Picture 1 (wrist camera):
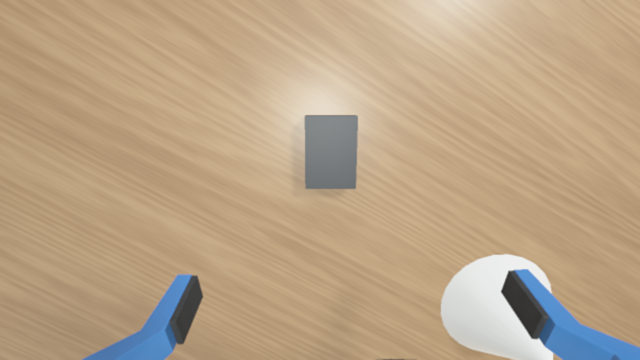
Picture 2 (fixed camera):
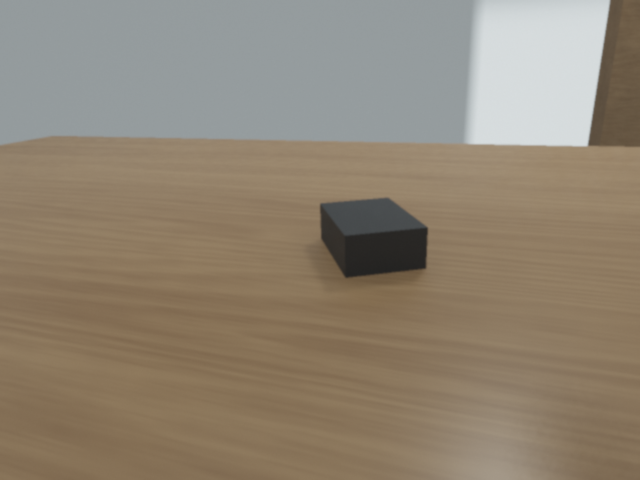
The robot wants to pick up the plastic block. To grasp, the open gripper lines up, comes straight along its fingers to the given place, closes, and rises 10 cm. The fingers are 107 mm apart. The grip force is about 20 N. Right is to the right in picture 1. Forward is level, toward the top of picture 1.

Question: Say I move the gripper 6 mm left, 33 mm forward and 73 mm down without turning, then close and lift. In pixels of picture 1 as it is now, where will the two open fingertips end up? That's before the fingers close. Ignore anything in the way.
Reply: (234, 159) and (424, 156)

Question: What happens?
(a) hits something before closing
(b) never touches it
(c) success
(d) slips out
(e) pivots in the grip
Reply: b

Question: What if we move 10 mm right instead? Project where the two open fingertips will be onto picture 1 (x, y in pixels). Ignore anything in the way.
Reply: (229, 286) and (532, 281)
